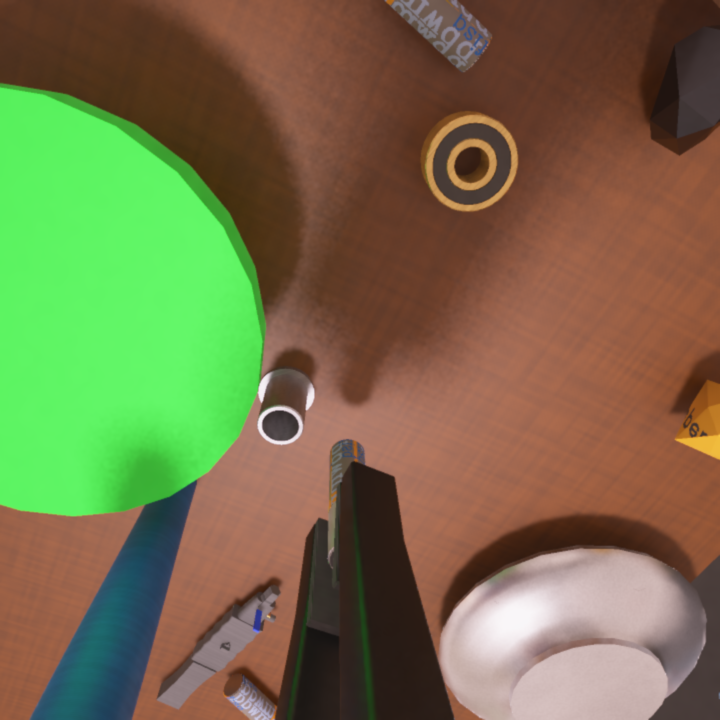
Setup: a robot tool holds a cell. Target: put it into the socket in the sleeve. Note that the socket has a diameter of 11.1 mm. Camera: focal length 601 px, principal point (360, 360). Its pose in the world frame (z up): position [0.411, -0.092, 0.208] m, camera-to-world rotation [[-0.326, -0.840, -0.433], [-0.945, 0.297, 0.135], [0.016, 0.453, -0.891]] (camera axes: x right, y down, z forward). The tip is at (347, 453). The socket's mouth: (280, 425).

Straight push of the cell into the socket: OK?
No. Shift the cell 20.4 mm left and 7.5 mm toward the camera. Then slide it straight in.
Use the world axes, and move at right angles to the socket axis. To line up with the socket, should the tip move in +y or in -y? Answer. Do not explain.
+y
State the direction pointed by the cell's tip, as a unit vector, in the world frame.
[-0.02, 0.03, -1.00]
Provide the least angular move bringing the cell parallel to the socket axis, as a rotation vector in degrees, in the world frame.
[-2, -1, 0]
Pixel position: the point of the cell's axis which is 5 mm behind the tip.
(347, 462)
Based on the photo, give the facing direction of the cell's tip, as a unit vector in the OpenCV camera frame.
[-0.03, -0.42, 0.90]
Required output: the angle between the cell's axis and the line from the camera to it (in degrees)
34°
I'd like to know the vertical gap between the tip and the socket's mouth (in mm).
0.3 mm
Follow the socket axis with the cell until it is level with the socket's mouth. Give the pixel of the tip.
(347, 452)
